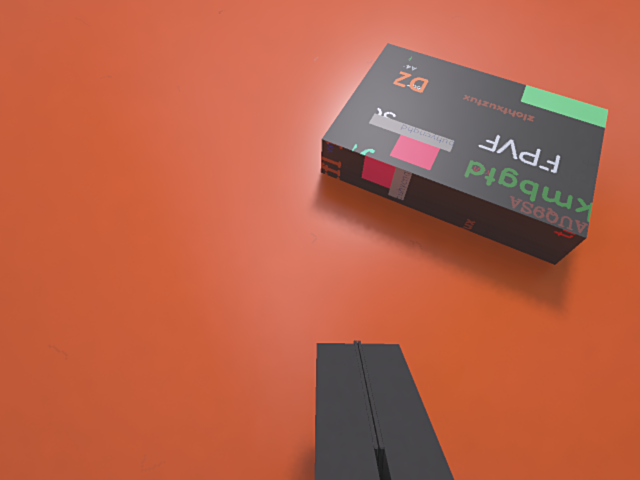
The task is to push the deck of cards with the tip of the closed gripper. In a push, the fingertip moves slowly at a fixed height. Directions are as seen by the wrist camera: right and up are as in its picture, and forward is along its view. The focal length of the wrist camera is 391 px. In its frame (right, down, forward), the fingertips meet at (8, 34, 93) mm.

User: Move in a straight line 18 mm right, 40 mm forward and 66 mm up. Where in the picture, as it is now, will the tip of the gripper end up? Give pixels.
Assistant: (396, 146)

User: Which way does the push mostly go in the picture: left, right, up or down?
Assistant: up

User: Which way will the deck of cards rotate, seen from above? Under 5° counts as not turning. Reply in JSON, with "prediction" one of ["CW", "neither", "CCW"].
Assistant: {"prediction": "CW"}
